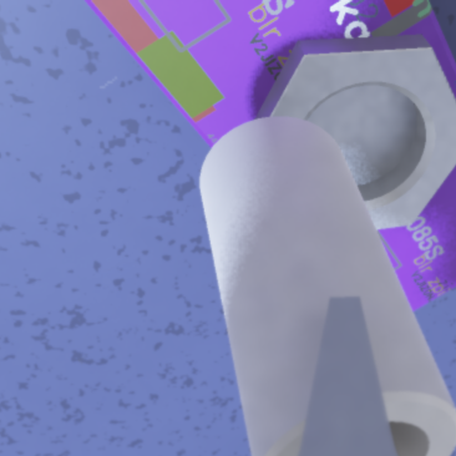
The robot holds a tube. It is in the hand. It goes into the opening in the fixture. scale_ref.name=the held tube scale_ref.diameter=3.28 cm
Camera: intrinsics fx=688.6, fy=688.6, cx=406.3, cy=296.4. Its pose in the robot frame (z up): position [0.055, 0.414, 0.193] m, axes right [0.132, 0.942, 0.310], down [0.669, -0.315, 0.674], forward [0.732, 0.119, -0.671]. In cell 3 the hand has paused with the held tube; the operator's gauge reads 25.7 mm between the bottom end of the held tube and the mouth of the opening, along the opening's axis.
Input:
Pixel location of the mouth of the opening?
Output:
(365, 151)
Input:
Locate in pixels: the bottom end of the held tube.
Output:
(275, 180)
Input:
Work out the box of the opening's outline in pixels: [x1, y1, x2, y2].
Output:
[299, 89, 428, 206]
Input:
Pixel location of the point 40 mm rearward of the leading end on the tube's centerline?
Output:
(314, 305)
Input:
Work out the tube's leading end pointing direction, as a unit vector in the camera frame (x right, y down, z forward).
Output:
[-0.31, -0.70, 0.65]
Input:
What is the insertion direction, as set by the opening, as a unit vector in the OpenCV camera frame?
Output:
[-0.31, -0.67, 0.67]
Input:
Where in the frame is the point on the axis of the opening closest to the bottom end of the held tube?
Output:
(393, 206)
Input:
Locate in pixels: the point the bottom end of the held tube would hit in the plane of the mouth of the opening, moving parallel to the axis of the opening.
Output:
(256, 123)
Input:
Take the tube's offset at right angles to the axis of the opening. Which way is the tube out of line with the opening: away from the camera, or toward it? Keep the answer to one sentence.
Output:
It is out of line toward the camera.
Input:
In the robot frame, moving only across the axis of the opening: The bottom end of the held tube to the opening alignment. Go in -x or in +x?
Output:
+x
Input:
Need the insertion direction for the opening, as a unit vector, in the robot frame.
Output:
[0.00, 0.00, -1.00]
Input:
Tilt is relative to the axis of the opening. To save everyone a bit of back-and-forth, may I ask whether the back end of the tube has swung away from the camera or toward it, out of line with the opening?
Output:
Away
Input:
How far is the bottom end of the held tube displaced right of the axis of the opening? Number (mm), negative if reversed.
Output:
-23
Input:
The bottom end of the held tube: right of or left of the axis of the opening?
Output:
Left
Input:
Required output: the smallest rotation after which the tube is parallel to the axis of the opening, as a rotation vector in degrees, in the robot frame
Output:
[0, -2, 0]
